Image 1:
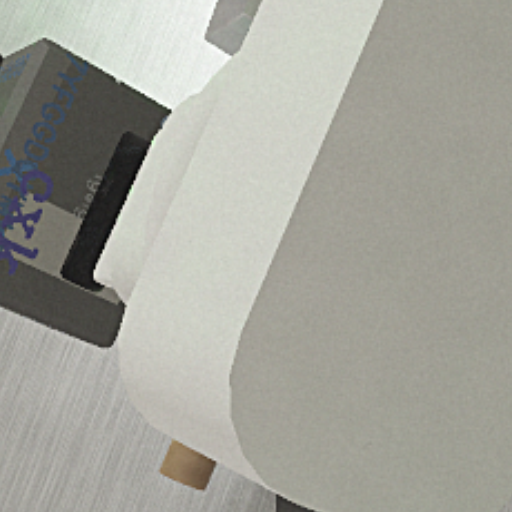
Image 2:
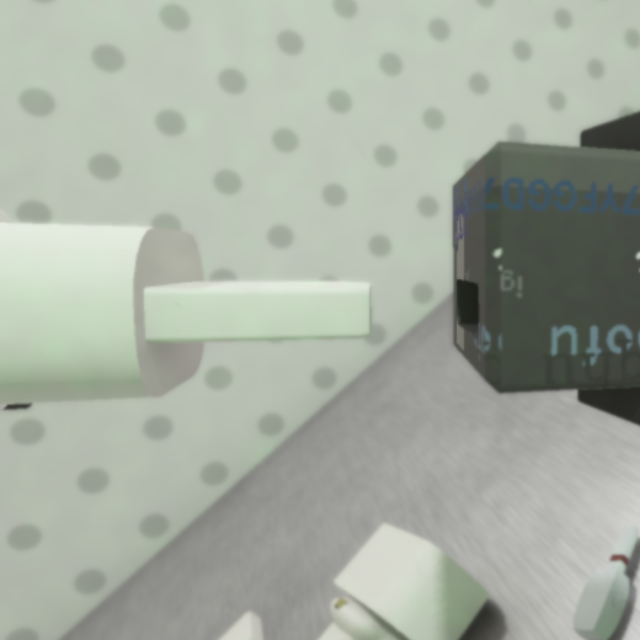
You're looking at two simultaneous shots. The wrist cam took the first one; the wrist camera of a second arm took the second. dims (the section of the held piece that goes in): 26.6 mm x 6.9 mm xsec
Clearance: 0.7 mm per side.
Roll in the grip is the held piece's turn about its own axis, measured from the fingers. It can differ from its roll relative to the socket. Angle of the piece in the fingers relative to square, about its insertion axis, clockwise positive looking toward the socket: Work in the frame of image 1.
+26°
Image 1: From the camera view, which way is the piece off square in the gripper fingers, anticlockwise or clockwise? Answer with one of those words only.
clockwise
